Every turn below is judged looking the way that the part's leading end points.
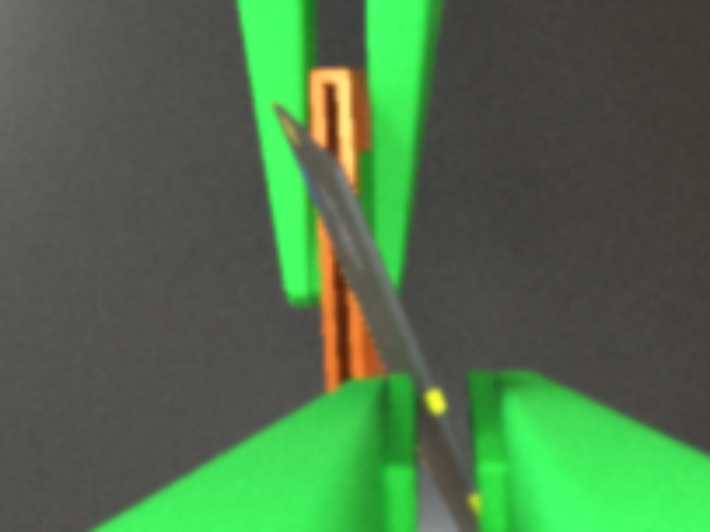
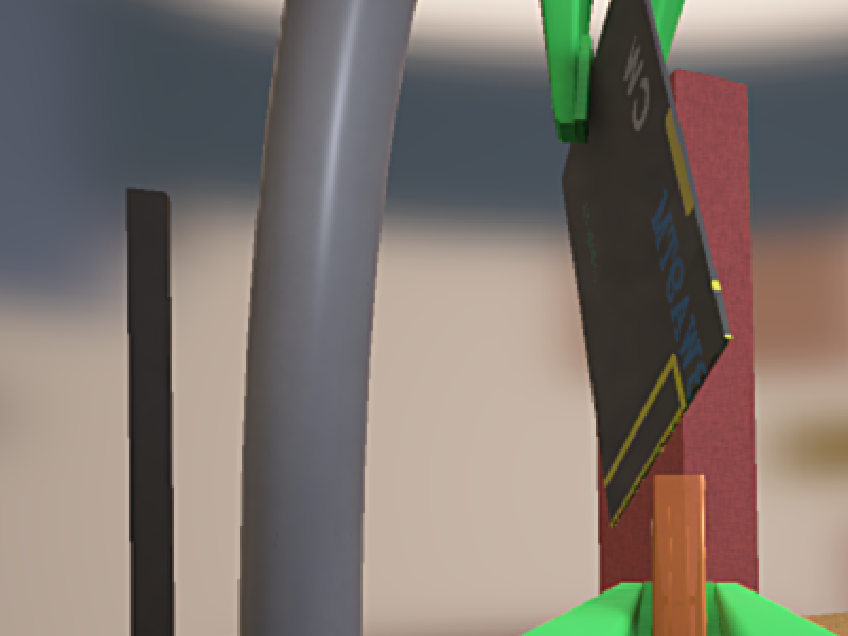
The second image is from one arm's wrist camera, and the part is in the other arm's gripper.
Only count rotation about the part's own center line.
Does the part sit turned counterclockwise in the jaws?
yes
